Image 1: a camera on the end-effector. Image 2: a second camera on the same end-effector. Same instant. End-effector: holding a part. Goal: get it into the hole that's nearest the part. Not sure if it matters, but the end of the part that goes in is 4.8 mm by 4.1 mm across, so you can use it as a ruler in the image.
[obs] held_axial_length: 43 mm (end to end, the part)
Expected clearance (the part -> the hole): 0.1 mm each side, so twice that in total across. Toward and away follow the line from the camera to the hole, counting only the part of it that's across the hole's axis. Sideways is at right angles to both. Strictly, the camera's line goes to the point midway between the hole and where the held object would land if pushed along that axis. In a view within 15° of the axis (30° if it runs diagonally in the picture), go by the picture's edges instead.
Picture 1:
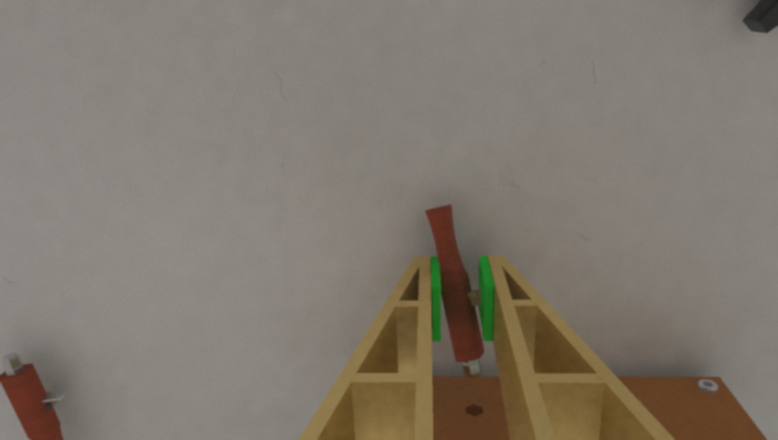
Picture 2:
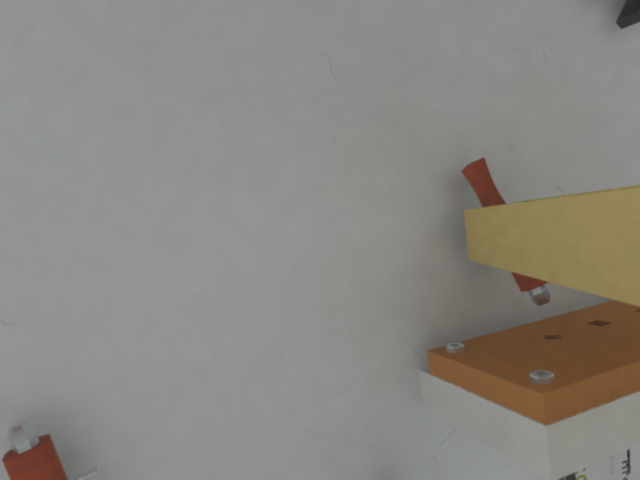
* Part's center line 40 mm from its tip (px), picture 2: [477, 174]
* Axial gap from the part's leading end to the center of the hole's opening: 9 mm
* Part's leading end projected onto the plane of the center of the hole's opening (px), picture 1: [473, 406]
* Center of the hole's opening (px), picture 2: [551, 337]
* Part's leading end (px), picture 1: [474, 375]
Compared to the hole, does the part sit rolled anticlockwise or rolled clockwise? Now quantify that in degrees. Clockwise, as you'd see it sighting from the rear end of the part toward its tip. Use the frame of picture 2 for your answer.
Clockwise, 16 degrees
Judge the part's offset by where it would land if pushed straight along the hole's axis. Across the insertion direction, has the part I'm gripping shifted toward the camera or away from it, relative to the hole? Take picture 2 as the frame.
It has shifted away from the camera.
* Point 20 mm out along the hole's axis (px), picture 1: [475, 341]
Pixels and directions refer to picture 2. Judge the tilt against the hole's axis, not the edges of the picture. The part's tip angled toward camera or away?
toward
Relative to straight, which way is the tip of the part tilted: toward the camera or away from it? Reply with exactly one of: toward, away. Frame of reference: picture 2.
toward
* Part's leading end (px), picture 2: [544, 303]
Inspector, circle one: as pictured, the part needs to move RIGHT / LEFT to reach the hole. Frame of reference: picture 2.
Right
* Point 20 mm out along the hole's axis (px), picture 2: [544, 264]
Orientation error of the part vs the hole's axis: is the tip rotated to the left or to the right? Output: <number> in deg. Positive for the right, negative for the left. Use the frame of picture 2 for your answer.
20
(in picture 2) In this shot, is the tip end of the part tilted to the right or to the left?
It's tilted to the right.
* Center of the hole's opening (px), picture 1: [474, 409]
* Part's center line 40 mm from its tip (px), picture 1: [441, 220]
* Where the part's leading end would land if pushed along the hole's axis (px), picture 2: [547, 335]
